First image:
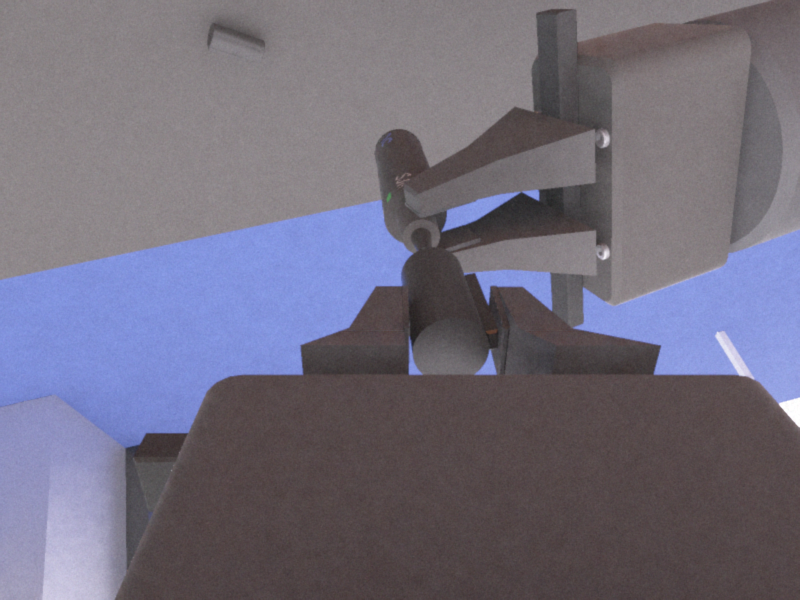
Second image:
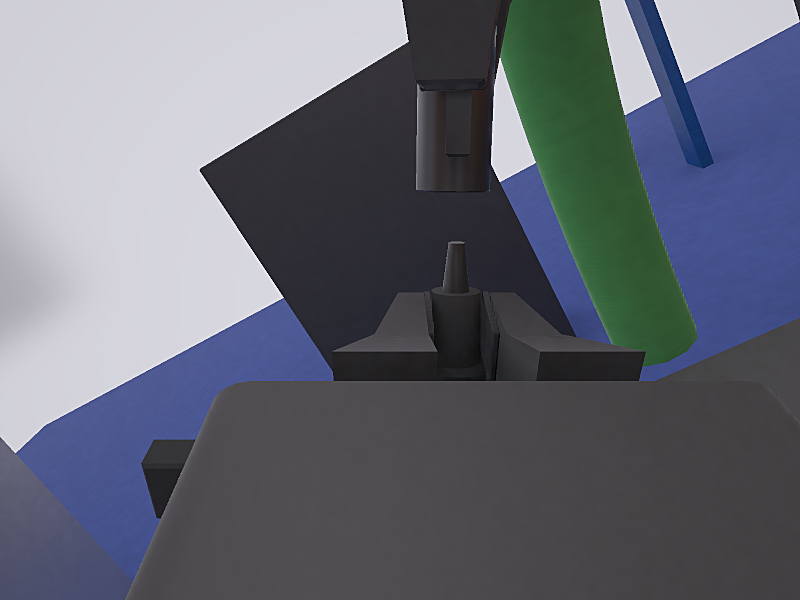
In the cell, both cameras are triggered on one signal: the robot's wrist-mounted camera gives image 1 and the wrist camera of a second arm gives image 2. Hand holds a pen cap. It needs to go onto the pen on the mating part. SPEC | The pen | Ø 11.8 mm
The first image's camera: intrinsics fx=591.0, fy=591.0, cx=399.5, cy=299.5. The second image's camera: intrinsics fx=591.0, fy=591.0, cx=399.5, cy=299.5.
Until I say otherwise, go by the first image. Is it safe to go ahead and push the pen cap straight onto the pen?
Not yet. Move the pen cap 1.1 mm towards the camera. Then slide it straight on.
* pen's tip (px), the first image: (425, 253)
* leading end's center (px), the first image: (431, 274)
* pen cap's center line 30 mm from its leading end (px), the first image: (448, 339)
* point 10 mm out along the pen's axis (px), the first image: (429, 269)
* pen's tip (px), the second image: (456, 242)
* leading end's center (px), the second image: (452, 191)
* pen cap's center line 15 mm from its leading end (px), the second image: (454, 116)
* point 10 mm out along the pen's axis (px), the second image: (457, 195)
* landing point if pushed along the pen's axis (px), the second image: (451, 242)
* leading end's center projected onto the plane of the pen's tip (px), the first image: (426, 256)
